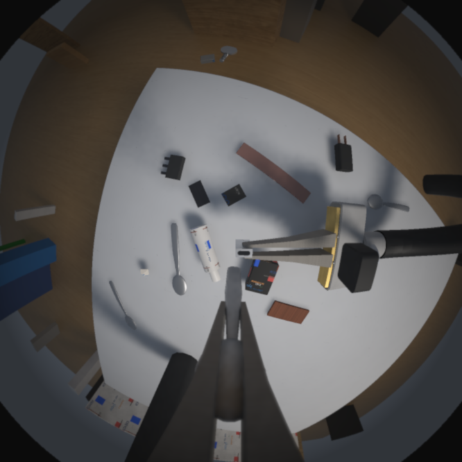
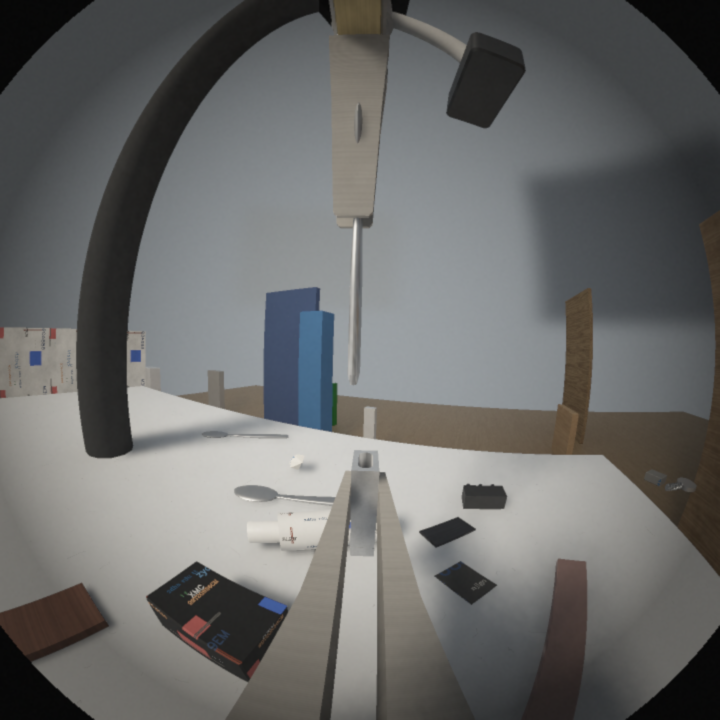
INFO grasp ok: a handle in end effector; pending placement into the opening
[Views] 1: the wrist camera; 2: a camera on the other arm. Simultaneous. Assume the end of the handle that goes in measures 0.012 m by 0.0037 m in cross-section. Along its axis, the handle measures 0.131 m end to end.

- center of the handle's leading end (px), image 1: [234, 267]
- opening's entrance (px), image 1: [243, 253]
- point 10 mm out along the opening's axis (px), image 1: [244, 256]
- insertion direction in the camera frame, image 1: [0.03, -0.19, 0.98]
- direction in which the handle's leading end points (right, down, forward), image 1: [0.03, -0.19, 0.98]
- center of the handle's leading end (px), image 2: [353, 383]
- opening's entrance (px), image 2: [365, 459]
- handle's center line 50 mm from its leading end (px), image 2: [357, 252]
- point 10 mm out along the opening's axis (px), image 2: [366, 434]
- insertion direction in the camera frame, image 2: [-0.02, 1.00, 0.08]
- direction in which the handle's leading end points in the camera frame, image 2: [-0.02, 1.00, 0.08]
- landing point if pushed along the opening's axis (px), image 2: [352, 448]
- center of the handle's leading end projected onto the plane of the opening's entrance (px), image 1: [234, 257]

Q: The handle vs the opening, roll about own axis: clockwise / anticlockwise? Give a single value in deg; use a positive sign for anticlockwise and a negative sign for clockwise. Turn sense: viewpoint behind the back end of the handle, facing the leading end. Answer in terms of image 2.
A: -4

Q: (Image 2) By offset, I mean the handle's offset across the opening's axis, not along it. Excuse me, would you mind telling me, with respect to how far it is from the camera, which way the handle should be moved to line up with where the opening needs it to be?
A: Nearer the camera

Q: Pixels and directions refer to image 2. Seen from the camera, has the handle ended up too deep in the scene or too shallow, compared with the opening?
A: Too deep

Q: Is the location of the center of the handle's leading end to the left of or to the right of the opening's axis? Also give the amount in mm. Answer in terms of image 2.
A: left, 5 mm

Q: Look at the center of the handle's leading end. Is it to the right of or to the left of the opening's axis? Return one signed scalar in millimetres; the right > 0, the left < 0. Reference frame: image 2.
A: -5

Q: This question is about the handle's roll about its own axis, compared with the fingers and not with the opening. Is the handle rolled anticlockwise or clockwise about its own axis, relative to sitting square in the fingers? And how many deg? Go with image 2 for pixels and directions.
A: clockwise, 4°
